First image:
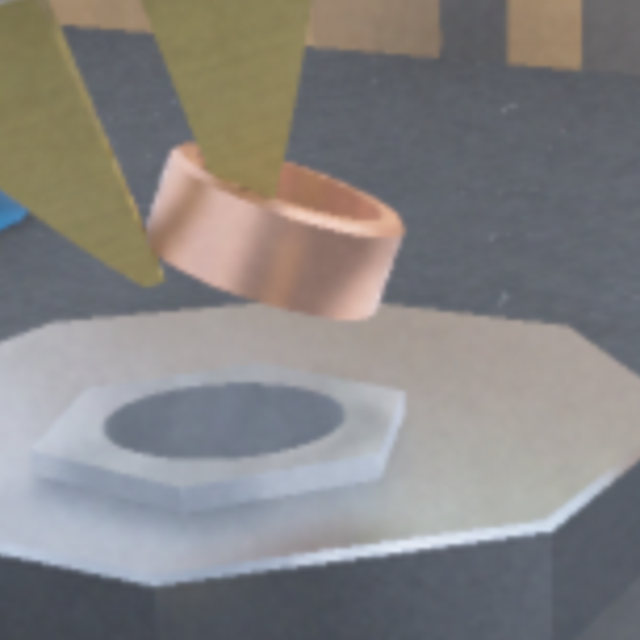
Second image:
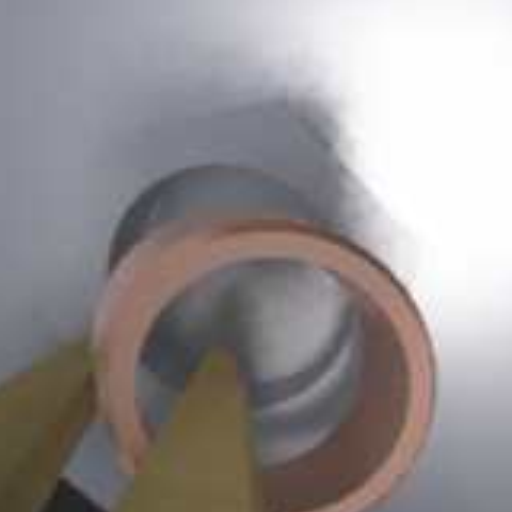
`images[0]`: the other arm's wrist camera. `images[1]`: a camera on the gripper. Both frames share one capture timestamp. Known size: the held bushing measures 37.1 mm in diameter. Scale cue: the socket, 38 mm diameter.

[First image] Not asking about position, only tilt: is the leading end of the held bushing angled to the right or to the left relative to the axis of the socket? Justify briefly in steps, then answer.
Leading end at [260, 271]
10 mm back along its center line: [281, 211]
If it were straight, that would be at [258, 207]
The difference has a component of 23.3 px to the right
At about 6.62 px/mm, that's 23.3 / 6.62 = 3.5 mm
Its back end leans asin(3.5 / 10) = 20° that way, so its leading end points to the left
Answer: Left

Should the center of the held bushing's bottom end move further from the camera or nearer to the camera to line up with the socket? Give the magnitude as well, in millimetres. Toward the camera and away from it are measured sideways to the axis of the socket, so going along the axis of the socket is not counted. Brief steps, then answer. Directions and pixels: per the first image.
The first image: leading end at [260, 271], socket at [224, 419]
The second image: leading end at [247, 356], socket at [227, 289]
Let g be the gap along the axis, d the offset away from the first image's camera, and s the offset to the right in the first image
s ≈ 6.5 mm
In the first image it looks 22.3 mm out along the axis: 0.95 g + 0.31 d = 22.3
In the second image it looks 4.2 mm out along the axis: 0.24 g - 0.73 d - 0.64 s = 4.2
Solving: g = 24.6 mm, d = -3.4 mm
Answer: Further, 3.4 mm

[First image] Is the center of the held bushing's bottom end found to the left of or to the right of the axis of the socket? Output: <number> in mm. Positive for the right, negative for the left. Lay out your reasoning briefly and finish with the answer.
Leading end at [260, 271], socket at [224, 419]
Gap along the axis ≈ 24.7 mm
Pushed straight in, it lands at [267, 423]
Its miss has a component of 42.0 px to the right
Scale that way ≈ 6.44 px/mm
Offset = 42.0 / 6.44 = 6.5 mm
Answer: 6.5
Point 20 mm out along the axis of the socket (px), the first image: [219, 297]
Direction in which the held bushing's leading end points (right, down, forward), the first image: [-0.34, 0.92, 0.19]
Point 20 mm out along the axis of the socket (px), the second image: [201, 314]
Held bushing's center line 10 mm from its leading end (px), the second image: [267, 381]
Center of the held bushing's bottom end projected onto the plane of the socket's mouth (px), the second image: [270, 316]
